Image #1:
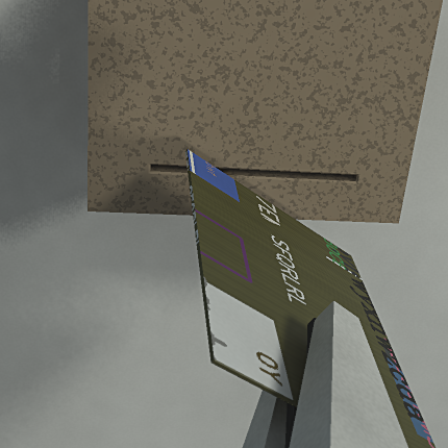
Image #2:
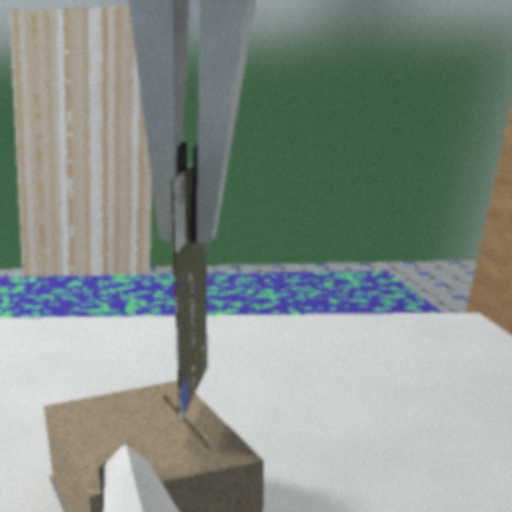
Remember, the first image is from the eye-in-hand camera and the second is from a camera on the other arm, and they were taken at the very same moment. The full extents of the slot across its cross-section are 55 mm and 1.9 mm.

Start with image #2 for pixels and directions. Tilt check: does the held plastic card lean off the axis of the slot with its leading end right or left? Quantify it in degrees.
left, 0.4°

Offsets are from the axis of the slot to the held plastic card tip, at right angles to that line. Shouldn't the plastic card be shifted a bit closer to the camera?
Yes

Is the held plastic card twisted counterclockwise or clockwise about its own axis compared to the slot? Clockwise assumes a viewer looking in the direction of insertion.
clockwise
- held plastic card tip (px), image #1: (272, 206)
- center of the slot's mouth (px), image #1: (256, 173)
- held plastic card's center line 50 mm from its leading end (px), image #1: (305, 312)
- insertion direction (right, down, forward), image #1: [-0.18, -0.48, 0.86]
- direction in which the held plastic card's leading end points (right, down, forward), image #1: [-0.18, -0.49, 0.85]
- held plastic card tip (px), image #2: (194, 393)
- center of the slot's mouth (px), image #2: (186, 420)
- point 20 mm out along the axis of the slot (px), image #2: (185, 374)
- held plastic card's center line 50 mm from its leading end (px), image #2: (191, 269)
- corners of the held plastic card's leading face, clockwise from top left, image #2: (205, 370), (207, 370), (182, 420), (179, 420)
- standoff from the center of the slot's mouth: 9.4 mm
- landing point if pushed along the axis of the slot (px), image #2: (194, 414)
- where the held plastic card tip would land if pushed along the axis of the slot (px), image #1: (267, 190)
